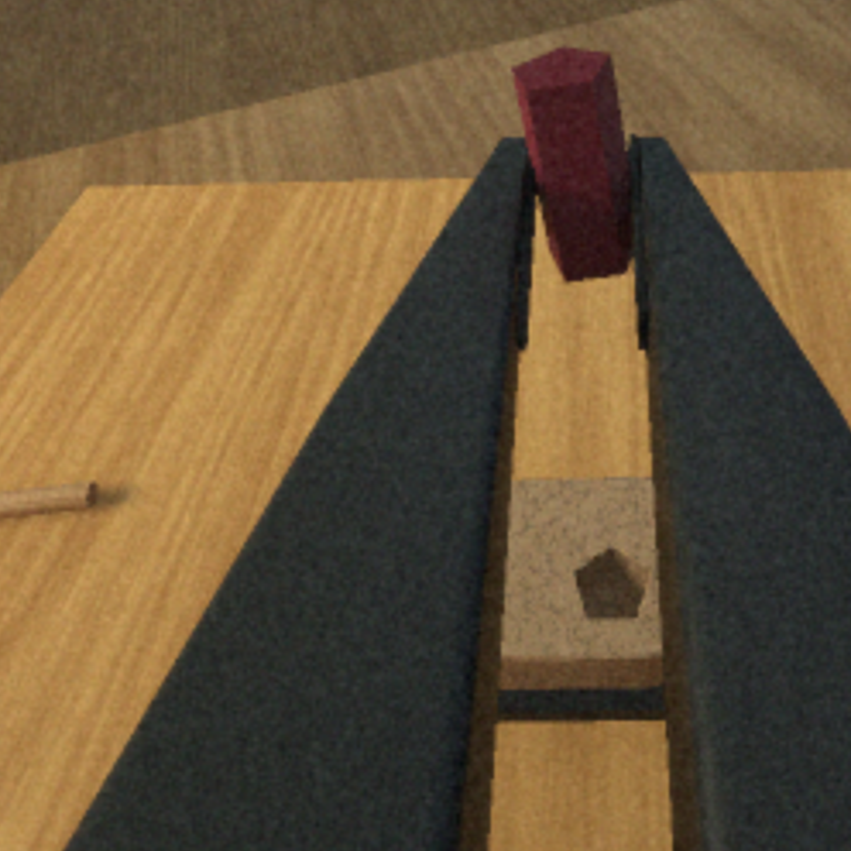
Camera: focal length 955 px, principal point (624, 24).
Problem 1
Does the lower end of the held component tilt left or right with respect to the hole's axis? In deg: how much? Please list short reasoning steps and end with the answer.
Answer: Lower end at (595, 254)
30 mm back along its center line: (560, 69)
If it were straight, that would be at (585, 80)
The difference has a component of 24.4 px left
At about 7.52 px/mm, that's 24.4 / 7.52 = 3.2 mm
Its rear end leans asin(3.2 / 30) = 6° that way, so its lower end points right
Answer: right, 6°
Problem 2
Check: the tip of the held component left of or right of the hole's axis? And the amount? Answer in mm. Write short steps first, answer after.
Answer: Lower end at (595, 254), hole at (612, 584)
Gap along the axis ≈ 83.4 mm
Pushed straight in, it lands at (614, 590)
Its miss has a component of 1.3 px right
Scale that way ≈ 5.3 px/mm
Offset = 1.3 / 5.3 = 0.2 mm
Answer: right, 0.2 mm
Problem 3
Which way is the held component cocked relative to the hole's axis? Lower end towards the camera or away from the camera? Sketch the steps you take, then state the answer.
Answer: If it were straight, the held component would be seen about 48° from end-on
It's seen about 55° from end-on
Its rear end leans 55 - 48 = 7° away from the camera, so its lower end points towards the camera
Answer: towards
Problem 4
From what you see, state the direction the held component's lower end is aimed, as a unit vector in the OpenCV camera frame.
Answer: [0.14, 0.92, 0.37]
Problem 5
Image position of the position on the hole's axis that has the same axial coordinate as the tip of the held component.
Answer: (593, 249)
